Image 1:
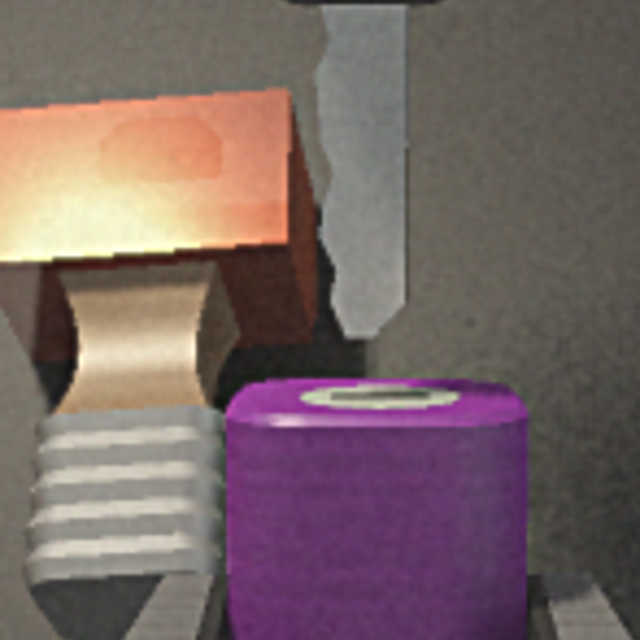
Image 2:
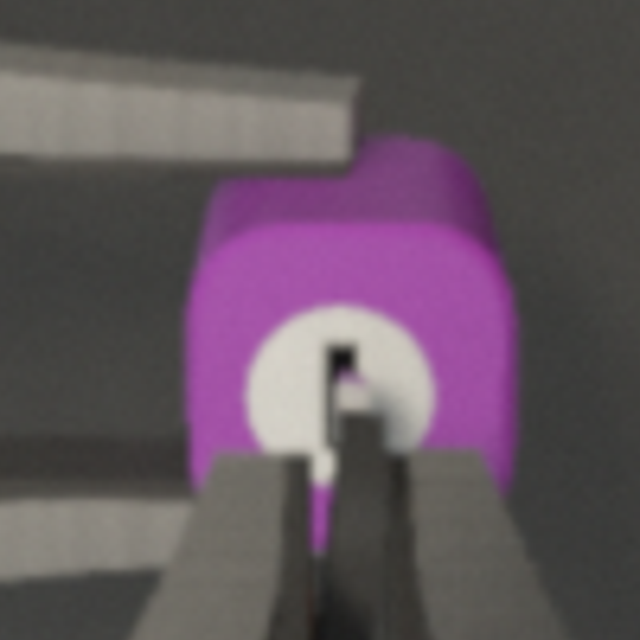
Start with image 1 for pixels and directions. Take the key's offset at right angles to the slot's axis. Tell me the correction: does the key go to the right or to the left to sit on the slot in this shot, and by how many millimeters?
To the right, 1.7 millimeters
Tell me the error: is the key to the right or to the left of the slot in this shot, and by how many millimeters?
To the left, 1.7 millimeters
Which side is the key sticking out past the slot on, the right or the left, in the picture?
left
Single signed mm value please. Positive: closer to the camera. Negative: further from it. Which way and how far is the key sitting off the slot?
-0.7
